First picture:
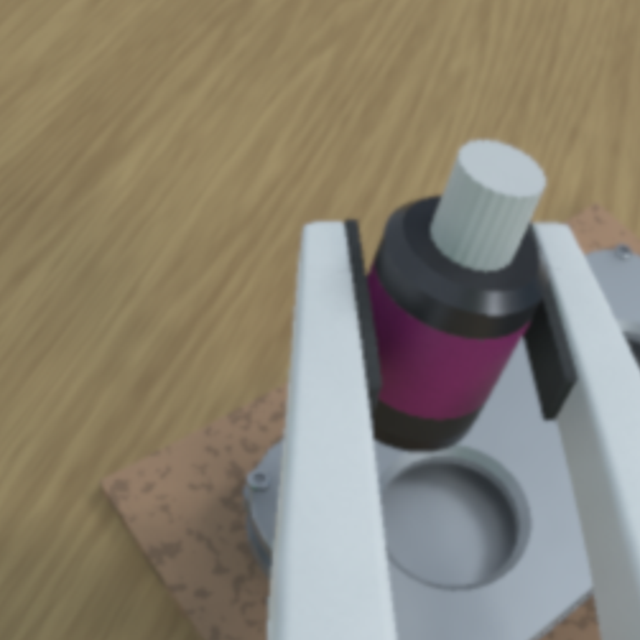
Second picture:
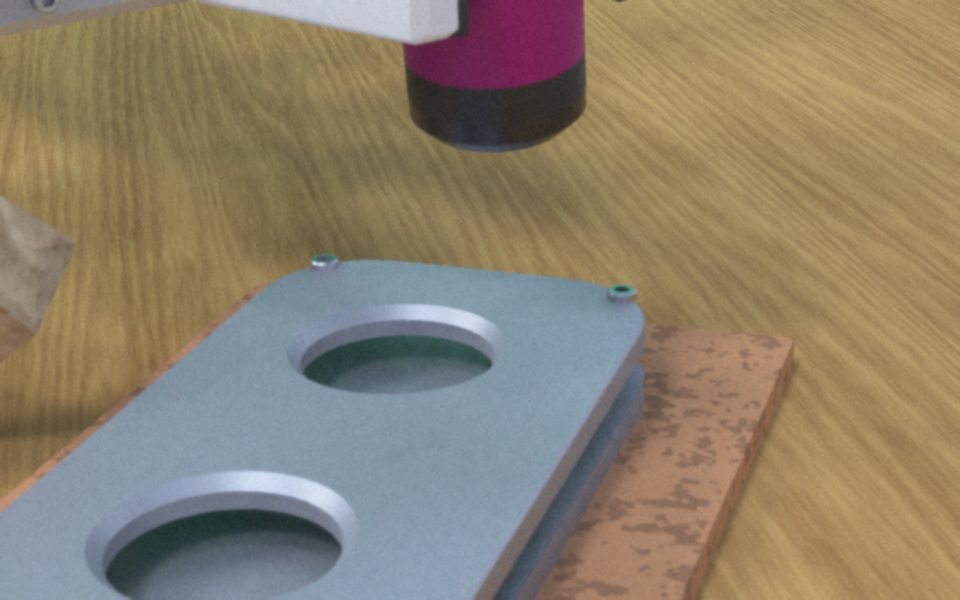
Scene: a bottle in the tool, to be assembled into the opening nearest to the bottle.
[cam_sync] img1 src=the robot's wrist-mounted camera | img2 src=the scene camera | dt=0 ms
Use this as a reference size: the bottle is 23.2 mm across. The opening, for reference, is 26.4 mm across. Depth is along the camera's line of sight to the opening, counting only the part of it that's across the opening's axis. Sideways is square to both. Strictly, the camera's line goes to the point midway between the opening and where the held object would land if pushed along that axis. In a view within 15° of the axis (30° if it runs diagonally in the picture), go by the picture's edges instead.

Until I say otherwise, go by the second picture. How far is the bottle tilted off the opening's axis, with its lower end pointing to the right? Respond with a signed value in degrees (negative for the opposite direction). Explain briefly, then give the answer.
Lower end at [498, 117]
10 mm back along its center line: [494, 48]
If it were straight, that would be at [497, 43]
The difference has a component of 3.2 px to the left
At about 7.78 px/mm, that's 3.2 / 7.78 = 0.4 mm
Its top leans asin(0.4 / 10) = 2° that way, so its lower end points to the right
Answer: 2
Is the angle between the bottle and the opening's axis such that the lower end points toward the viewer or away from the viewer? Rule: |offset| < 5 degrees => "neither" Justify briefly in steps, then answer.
If it were straight, the bottle would be seen about 73° from end-on
It's seen about 63° from end-on
Its top leans 73 - 63 = 10° toward the viewer, so its lower end points away from the viewer
Answer: Away
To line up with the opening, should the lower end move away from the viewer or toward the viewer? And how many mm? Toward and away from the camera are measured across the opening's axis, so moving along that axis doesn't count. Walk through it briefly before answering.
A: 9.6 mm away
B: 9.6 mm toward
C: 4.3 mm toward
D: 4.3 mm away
The second picture: lower end at [498, 117], opening at [397, 346]
The first picture: lower end at [401, 400], opening at [452, 514]
Let g be the gap along the axis, d the offset away from the second picture's camera, and s the offset to the right in the second picture
s ≈ 14.6 mm
In the second picture it looks 29.3 mm out along the axis: 0.91 g + 0.41 d - 0.01 s = 29.3
In the first picture it looks 12.2 mm out along the axis: 0.49 g - 0.87 d + 0.07 s = 12.2
Solving: g = 30.4 mm, d = 4.3 mm
Answer: C
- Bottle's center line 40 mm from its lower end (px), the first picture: [491, 195]
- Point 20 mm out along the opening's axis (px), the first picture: [479, 459]
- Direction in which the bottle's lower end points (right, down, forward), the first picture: [-0.15, 0.79, 0.60]
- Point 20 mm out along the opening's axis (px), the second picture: [390, 207]
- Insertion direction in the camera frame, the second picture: [0.03, 0.92, 0.38]
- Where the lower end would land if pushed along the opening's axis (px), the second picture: [503, 330]
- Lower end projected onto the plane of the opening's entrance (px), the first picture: [370, 491]
